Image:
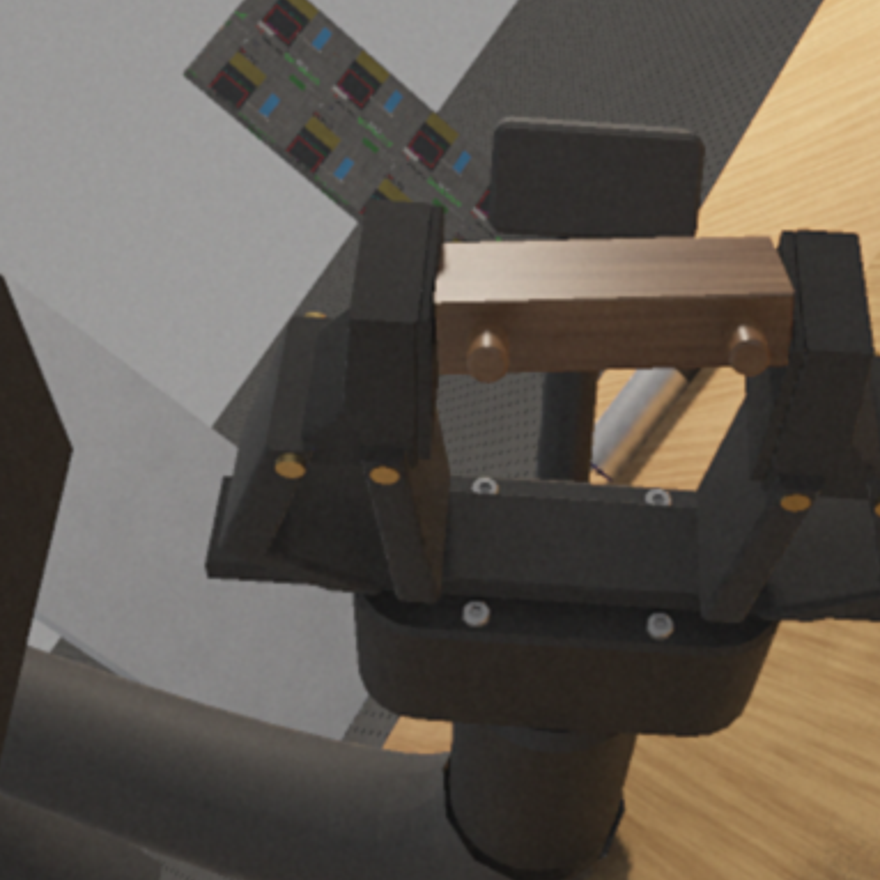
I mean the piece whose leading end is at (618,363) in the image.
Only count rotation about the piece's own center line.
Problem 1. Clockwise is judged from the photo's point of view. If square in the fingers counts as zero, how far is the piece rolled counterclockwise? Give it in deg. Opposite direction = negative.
5
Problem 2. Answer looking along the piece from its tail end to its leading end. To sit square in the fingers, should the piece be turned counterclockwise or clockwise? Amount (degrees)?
Counterclockwise, 5 degrees
